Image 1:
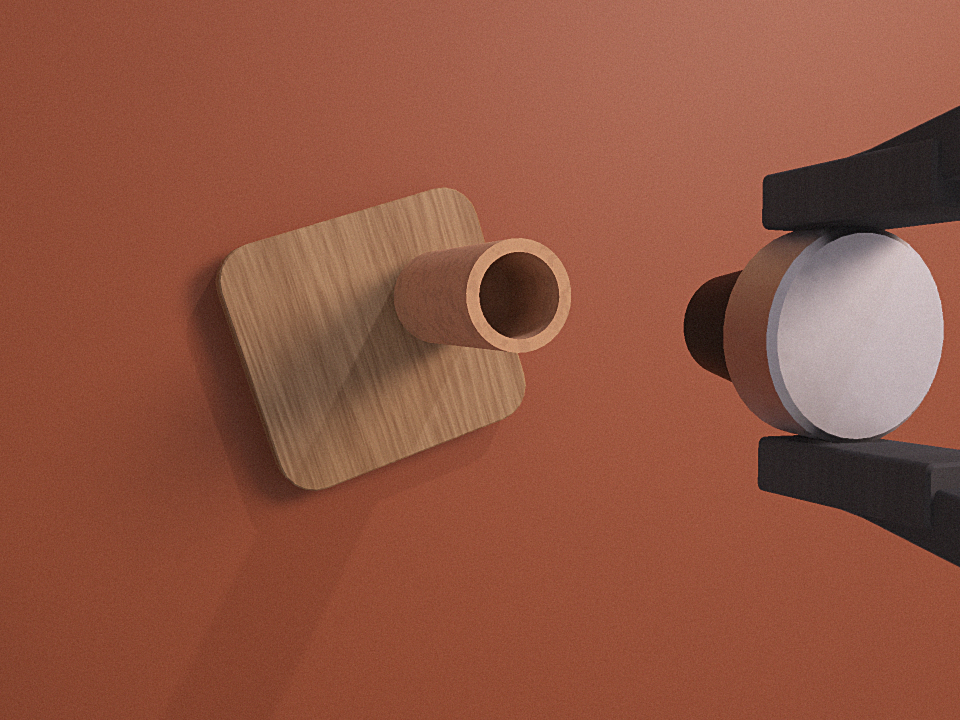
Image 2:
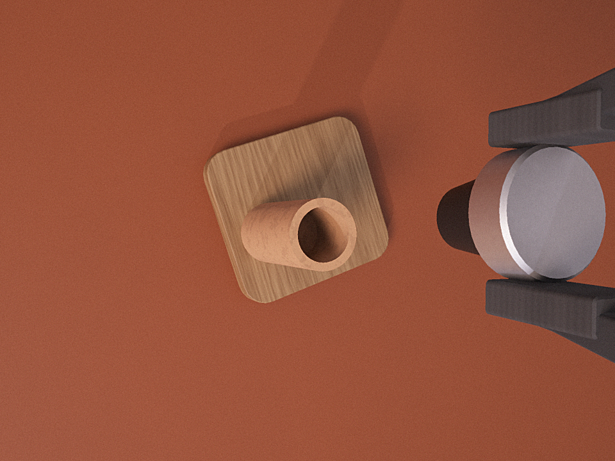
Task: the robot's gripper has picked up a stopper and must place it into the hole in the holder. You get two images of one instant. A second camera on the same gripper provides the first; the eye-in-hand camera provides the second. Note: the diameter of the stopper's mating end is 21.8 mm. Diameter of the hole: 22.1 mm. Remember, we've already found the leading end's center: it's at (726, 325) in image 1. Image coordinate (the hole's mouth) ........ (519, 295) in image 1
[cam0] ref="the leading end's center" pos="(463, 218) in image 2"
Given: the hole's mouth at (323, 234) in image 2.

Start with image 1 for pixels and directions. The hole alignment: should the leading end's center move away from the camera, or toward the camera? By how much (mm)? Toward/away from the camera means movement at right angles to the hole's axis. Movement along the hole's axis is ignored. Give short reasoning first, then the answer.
Image 1: leading end at (726, 325), hole at (519, 295)
Image 2: leading end at (463, 218), hole at (323, 234)
Let g be the gap along the axis, d the offset away from image 1's camera, and s the offset downward in image 1
s ≈ 5.7 mm
In image 1 it looks 34.8 mm out along the axis: 0.4 g + 0.92 d - 0.03 s = 34.8
In image 2 it looks 36.5 mm out along the axis: 0.41 g - 0.91 d - 0.05 s = 36.5
Solving: g = 88.6 mm, d = -0.5 mm
=> Away, 0.5 mm
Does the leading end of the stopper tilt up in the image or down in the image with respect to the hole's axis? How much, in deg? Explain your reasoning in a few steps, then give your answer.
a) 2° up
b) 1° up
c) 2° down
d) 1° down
Leading end at (726, 325)
30 mm back along its center line: (850, 335)
If it were straight, that would be at (854, 329)
The difference has a component of 6.1 px down in the image
At about 7.12 px/mm, that's 6.1 / 7.12 = 0.9 mm
Its back end leans asin(0.9 / 30) = 2° that way, so its leading end points up in the image
=> a
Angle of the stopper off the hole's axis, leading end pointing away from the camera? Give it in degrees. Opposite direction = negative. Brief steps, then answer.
Leading end at (726, 325)
30 mm back along its center line: (850, 335)
If it were straight, that would be at (854, 329)
The difference has a component of 3.2 px toward the camera
At about 5.65 px/mm, that's 3.2 / 5.65 = 0.6 mm
Its back end leans asin(0.6 / 30) = 1° that way, so its leading end points away from the camera
=> 1
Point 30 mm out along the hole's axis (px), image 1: (573, 294)
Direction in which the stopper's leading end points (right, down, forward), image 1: [-0.35, -0.08, 0.94]
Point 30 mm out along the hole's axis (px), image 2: (359, 235)
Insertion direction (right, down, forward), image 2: [-0.39, -0.01, 0.92]
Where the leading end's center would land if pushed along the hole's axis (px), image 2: (324, 220)
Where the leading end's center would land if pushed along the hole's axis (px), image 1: (518, 318)
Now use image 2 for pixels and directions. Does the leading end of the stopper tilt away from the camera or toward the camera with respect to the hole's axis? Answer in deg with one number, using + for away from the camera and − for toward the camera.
-1
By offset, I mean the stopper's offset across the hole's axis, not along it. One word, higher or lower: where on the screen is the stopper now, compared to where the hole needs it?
higher
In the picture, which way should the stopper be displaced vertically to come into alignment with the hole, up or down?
Down
